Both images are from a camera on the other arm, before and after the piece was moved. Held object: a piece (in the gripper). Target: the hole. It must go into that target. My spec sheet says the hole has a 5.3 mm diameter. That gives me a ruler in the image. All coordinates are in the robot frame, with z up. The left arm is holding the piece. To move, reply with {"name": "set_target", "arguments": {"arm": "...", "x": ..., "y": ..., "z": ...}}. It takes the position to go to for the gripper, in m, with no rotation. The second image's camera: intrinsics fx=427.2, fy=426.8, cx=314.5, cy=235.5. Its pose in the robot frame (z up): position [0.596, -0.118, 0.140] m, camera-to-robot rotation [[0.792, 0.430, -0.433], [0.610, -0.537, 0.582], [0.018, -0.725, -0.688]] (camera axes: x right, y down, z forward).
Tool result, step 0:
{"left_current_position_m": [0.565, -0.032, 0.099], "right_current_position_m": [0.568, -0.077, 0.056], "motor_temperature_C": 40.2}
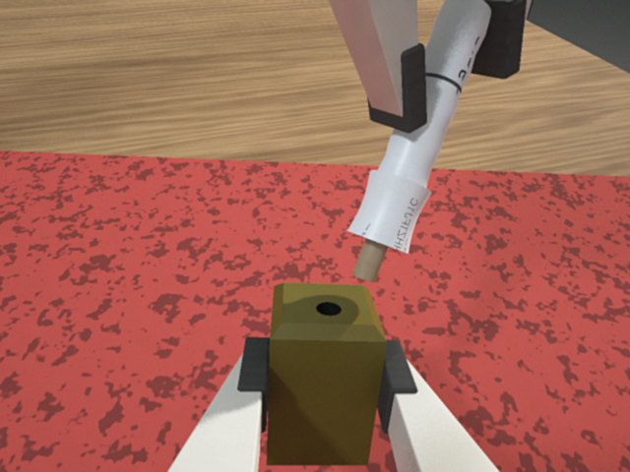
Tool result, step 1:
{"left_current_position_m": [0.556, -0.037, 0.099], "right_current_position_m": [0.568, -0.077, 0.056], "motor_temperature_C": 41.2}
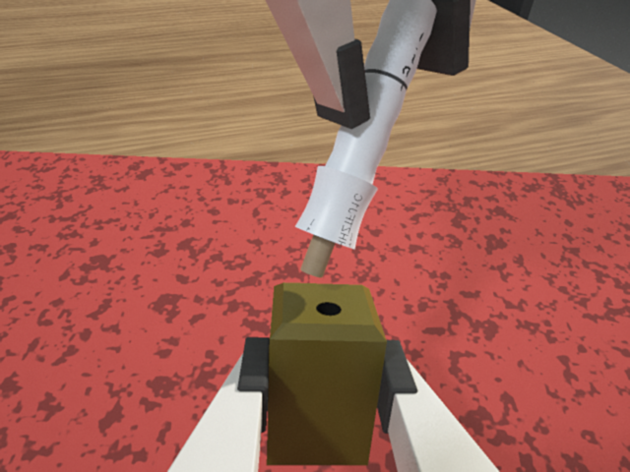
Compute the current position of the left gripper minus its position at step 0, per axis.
[-0.009, -0.005, 0.000]
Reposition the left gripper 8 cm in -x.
{"name": "set_target", "arguments": {"arm": "left", "x": 0.476, "y": -0.037, "z": 0.099}}
